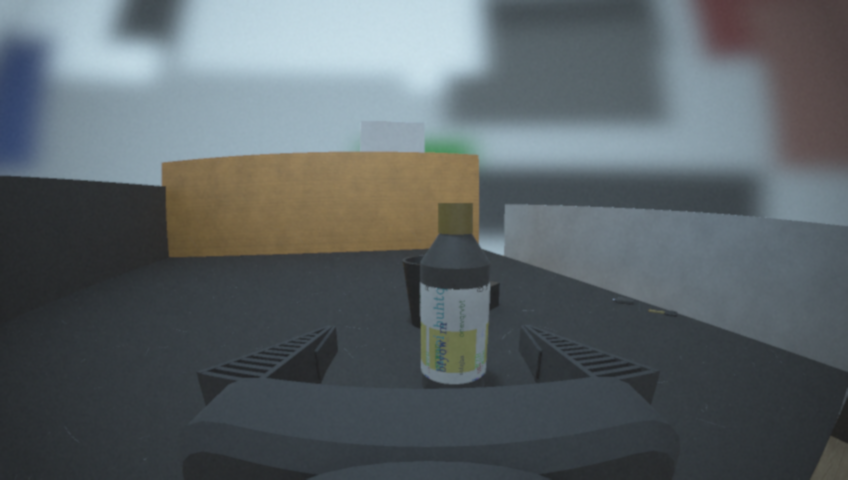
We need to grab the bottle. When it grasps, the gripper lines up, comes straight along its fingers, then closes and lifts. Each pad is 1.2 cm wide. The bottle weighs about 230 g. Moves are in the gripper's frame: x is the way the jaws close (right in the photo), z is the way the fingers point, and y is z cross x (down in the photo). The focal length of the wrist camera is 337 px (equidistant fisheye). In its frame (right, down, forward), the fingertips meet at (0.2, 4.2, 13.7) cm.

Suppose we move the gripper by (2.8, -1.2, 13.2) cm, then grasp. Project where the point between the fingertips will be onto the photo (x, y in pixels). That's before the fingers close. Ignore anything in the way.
(463, 259)

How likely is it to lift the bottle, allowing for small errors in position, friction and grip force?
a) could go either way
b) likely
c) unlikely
b

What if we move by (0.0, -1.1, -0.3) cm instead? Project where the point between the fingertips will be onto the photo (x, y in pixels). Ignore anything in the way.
(428, 317)

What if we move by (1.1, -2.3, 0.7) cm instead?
(453, 284)

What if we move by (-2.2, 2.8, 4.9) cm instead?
(390, 350)

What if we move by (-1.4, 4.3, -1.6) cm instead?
(395, 444)

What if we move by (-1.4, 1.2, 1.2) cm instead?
(397, 352)

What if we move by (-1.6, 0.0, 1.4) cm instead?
(393, 328)

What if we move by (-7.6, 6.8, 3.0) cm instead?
(301, 417)

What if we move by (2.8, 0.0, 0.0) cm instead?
(494, 339)
